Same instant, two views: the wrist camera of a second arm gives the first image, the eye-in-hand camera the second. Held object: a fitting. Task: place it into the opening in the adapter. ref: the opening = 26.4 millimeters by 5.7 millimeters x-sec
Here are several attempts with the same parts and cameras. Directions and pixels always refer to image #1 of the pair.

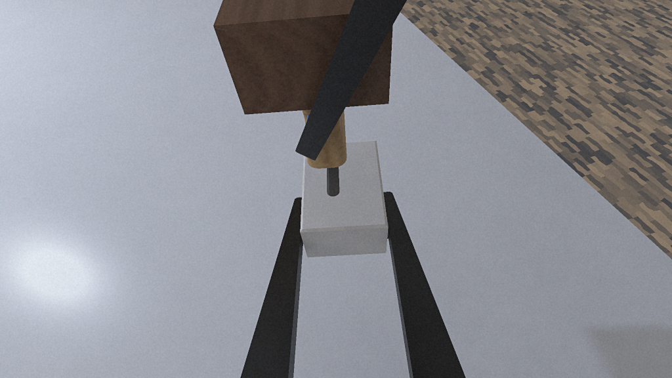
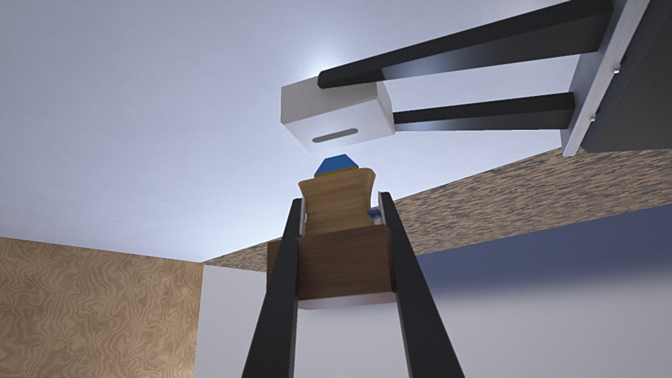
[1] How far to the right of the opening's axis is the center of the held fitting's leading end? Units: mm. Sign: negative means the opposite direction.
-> -0.4

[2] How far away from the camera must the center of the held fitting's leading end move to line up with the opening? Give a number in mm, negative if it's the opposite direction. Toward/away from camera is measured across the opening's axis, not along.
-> -0.6

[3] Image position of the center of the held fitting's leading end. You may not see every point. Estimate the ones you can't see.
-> (329, 154)

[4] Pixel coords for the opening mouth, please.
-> (332, 173)

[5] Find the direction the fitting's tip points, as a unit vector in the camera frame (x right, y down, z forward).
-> [0.07, 0.61, 0.79]

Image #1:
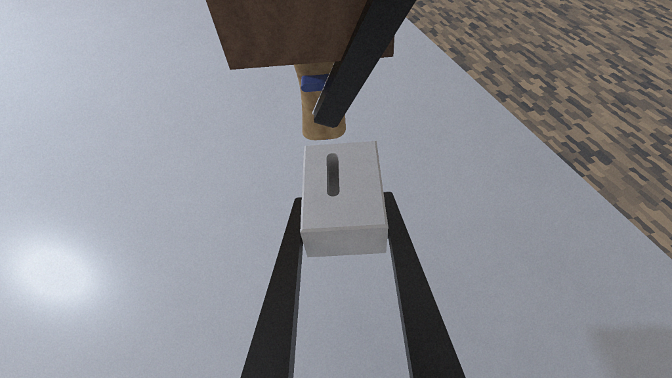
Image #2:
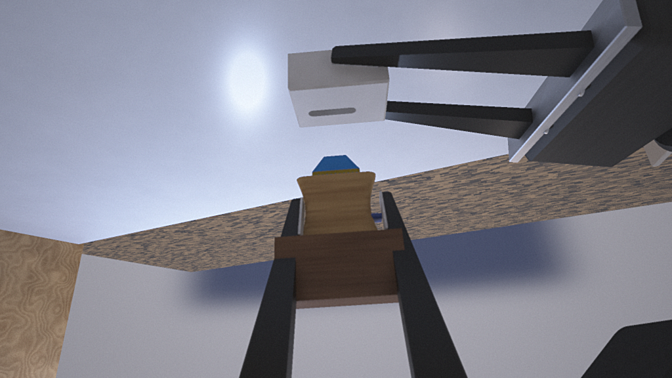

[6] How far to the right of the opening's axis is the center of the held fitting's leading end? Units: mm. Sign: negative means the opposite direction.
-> 0.0

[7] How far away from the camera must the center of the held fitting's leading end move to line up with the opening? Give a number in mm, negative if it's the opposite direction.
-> 0.0

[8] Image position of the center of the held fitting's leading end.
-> (327, 129)

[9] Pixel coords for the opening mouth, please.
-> (332, 173)

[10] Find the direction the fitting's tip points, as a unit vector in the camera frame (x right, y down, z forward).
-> [0.07, 0.62, 0.78]
